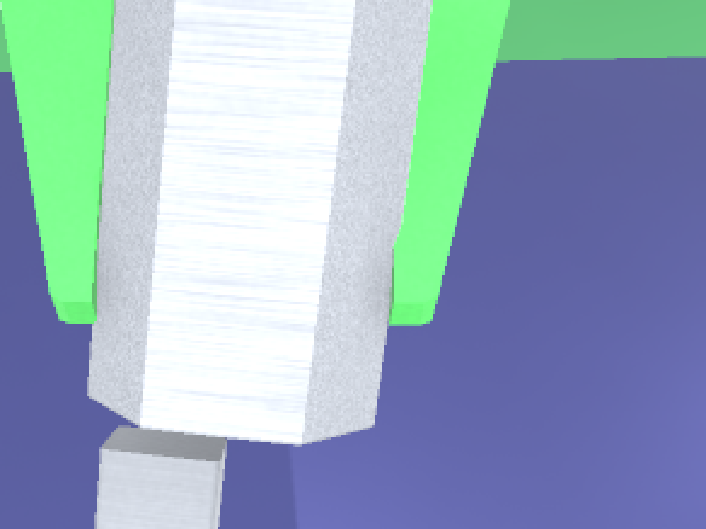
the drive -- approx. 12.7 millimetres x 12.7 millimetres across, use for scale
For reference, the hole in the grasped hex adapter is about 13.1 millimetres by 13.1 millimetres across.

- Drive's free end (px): [166, 442]
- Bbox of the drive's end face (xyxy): [99, 425, 227, 462]
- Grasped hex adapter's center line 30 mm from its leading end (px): [259, 110]
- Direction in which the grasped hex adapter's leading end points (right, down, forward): [-0.09, 0.97, 0.24]
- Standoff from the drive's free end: 4.9 mm
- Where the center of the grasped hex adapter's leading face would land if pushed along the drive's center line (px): [223, 458]
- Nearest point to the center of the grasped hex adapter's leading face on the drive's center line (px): [170, 399]

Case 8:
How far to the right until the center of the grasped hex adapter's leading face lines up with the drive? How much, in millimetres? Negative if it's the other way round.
-6.3

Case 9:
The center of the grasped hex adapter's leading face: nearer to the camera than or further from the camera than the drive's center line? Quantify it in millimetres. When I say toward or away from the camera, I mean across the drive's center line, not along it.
Nearer, 4.7 mm

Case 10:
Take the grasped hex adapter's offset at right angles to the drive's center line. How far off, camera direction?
4.7 mm too close to the camera.
